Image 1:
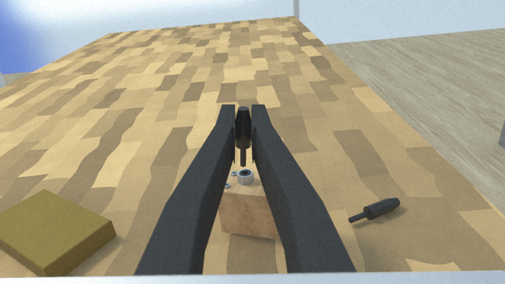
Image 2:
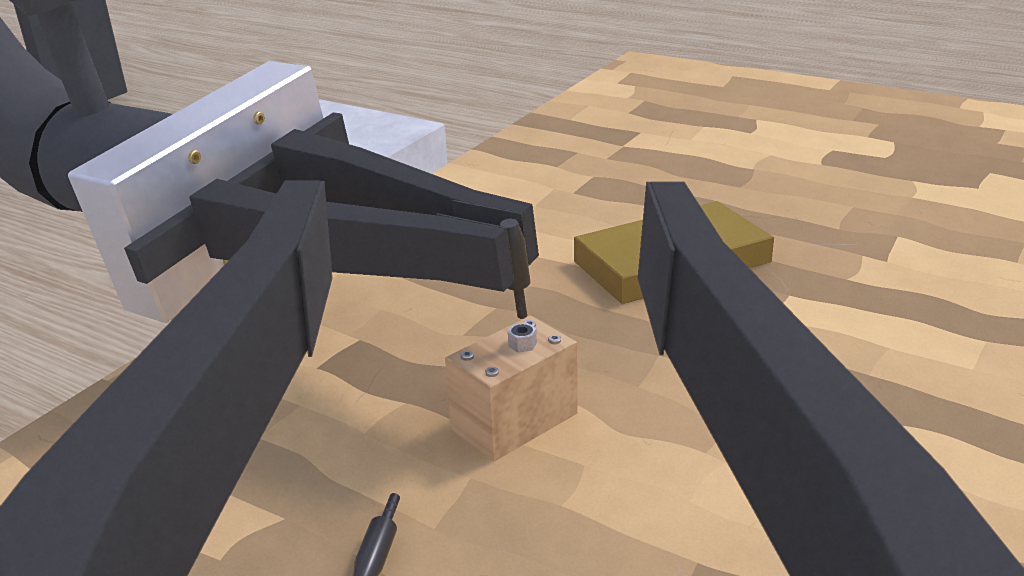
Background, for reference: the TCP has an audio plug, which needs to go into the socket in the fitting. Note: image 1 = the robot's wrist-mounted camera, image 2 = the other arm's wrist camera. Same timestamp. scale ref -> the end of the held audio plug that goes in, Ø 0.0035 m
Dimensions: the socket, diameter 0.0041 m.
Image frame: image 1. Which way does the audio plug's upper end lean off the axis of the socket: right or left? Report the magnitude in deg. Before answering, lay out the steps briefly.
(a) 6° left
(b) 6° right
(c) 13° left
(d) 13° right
Tip at (243, 165)
30 mm back along its center line: (243, 120)
If it were straight, that would be at (237, 119)
The difference has a component of 5.4 px right
At about 1.82 px/mm, that's 5.4 / 1.82 = 3.0 mm
Its upper end leans asin(3.0 / 30) = 6° that way, so its tip points left
Answer: b

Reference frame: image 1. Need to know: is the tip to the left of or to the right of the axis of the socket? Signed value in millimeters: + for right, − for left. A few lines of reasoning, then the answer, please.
Tip at (243, 165), socket at (245, 172)
Gap along the axis ≈ 5.0 mm
Pushed straight in, it lands at (244, 173)
Its miss has a component of 1.1 px left
Scale that way ≈ 1.67 px/mm
Offset = 1.1 / 1.67 = 0.7 mm
Answer: -0.7

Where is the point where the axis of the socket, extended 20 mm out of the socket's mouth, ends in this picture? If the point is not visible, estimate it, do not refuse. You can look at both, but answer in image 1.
(241, 143)

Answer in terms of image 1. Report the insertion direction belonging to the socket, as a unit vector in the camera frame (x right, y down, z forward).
[0.09, 0.88, 0.46]

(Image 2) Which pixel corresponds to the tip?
(522, 316)

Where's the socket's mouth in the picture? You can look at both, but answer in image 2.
(522, 330)

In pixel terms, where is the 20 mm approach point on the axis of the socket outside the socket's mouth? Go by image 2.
(520, 279)

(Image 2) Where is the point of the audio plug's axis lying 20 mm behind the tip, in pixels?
(515, 268)

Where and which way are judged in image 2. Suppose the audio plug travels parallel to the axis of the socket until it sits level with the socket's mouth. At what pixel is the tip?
(522, 329)
